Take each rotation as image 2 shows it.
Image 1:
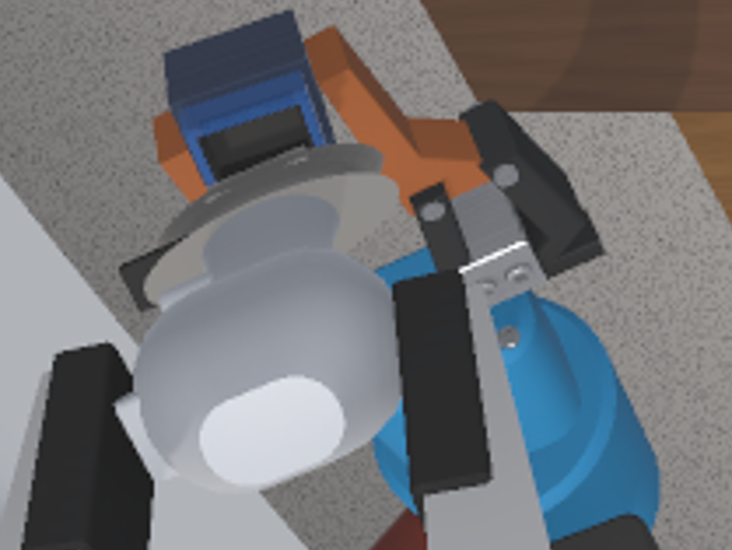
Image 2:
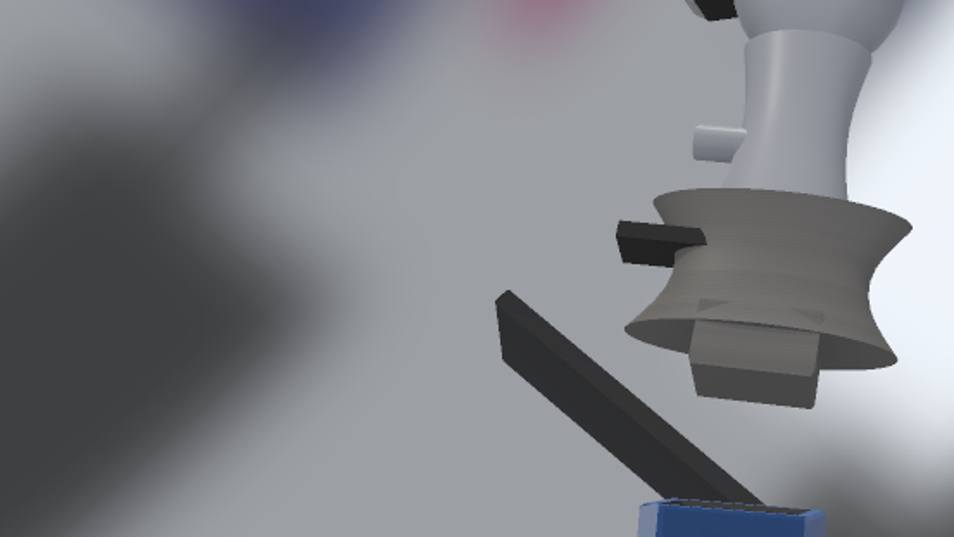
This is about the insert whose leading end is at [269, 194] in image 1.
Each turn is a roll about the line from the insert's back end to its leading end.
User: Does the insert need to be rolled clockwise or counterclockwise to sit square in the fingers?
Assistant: Counterclockwise
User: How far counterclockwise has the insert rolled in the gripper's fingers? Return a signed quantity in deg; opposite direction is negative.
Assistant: -8.8
